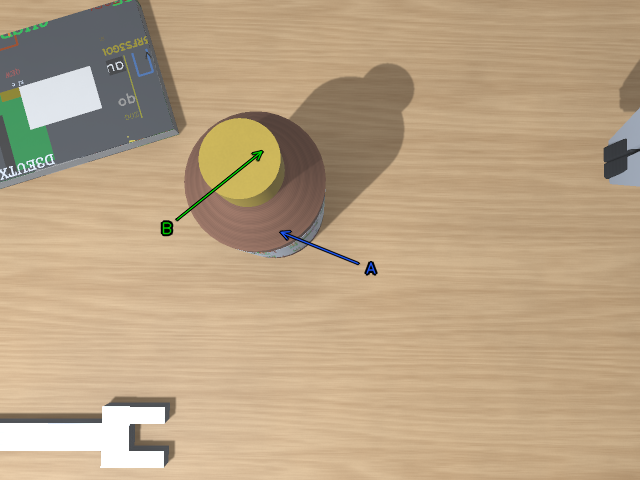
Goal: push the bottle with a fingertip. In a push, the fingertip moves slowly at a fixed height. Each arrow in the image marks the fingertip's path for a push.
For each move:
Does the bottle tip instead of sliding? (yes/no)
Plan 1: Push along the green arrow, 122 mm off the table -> yes
